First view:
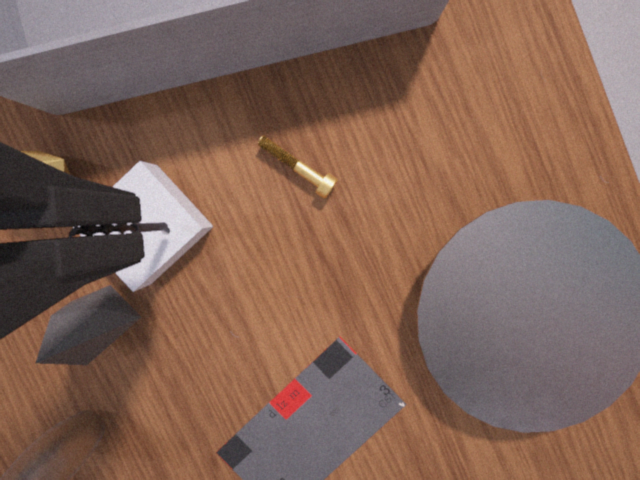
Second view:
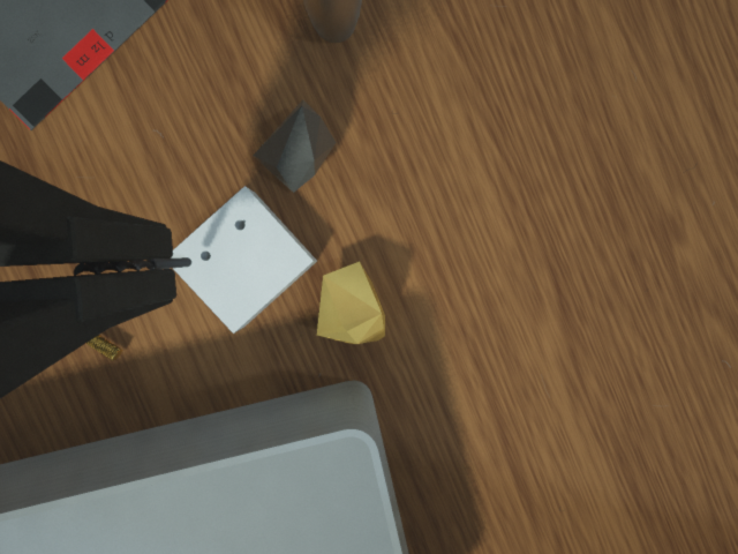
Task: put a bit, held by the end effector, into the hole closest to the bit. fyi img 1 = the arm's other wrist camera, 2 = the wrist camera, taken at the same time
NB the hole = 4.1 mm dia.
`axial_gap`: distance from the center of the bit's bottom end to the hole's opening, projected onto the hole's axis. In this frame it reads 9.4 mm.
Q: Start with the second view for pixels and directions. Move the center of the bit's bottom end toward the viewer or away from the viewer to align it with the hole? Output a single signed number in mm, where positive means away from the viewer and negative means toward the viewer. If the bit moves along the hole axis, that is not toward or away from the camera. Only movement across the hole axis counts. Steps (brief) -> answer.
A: The second view: leading end at (187, 262), hole at (205, 255)
The first view: leading end at (164, 226), hole at (165, 230)
Let g be the gap along the axis, d the offset away from the second view's camera, and s the offset downward in the second view
s ≈ 2.5 mm
In the second view it looks 6.4 mm out along the axis: 0.34 g + 0.94 d - 0.02 s = 6.4
In the first view it looks 0.4 mm out along the axis: 0.4 g - 0.91 d - 0.13 s = 0.4
Solving: g = 9.6 mm, d = 3.4 mm
=> -3.4
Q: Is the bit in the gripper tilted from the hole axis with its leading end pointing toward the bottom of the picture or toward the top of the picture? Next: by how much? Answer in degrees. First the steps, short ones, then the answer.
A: Leading end at (187, 262)
50 mm back along its center line: (104, 267)
If it were straight, that would be at (109, 263)
The difference has a component of 4.3 px toward the bottom of the picture
At about 3.82 px/mm, that's 4.3 / 3.82 = 1.1 mm
Its rear end leans asin(1.1 / 50) = 1° that way, so its leading end points toward the top of the picture
=> 1° up
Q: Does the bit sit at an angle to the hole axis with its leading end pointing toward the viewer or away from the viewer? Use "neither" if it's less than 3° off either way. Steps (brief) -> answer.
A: If it were straight, the bit would be seen about 22° from end-on
It's seen about 23° from end-on
Its rear end leans 23 - 22 = 1° away from the viewer, so its leading end points toward the viewer
=> neither
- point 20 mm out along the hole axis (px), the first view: (144, 233)
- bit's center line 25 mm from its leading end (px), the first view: (135, 228)
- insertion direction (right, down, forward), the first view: [0.02, -0.07, 1.00]
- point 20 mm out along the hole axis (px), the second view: (185, 255)
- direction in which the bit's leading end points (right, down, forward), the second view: [-0.01, -0.04, 1.00]
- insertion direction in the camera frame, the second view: [-0.04, -0.02, 1.00]
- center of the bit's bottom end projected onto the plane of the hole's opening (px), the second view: (197, 262)
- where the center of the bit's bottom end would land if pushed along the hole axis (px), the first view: (173, 225)
